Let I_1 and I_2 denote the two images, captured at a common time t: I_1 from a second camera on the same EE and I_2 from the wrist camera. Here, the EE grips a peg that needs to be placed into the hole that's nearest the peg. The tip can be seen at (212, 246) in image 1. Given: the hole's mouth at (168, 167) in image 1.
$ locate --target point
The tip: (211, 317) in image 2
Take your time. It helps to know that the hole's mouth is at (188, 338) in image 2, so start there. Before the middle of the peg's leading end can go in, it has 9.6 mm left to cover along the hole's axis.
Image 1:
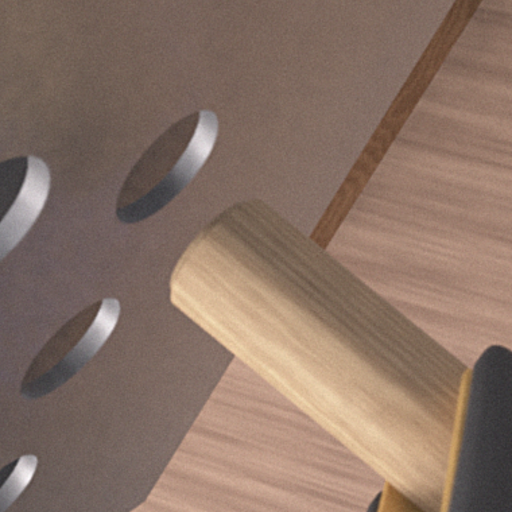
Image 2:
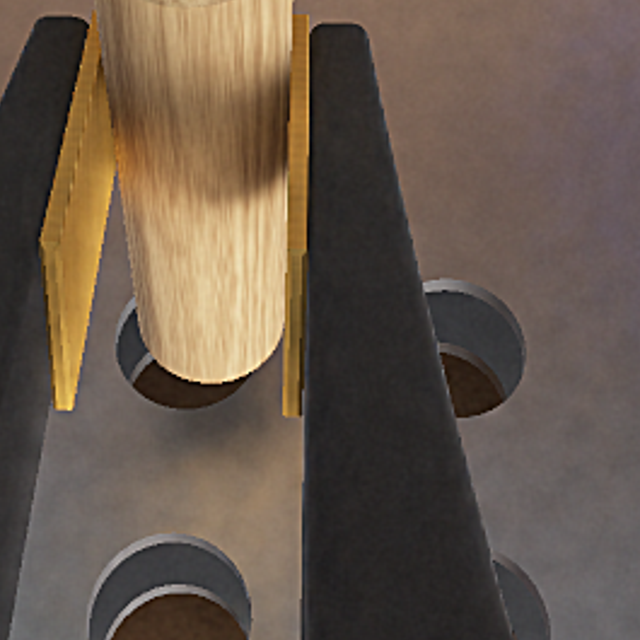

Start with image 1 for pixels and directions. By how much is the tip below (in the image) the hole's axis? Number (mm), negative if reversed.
+3.6
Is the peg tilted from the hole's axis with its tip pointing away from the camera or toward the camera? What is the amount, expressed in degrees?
away, 0.2 degrees
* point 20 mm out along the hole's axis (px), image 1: (307, 280)
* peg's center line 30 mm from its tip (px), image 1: (423, 420)
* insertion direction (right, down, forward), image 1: [-0.78, -0.62, 0.06]
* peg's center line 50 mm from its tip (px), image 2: (195, 22)
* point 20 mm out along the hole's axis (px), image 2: (180, 246)
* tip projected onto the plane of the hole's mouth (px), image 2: (214, 358)
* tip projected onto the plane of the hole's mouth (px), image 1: (145, 192)
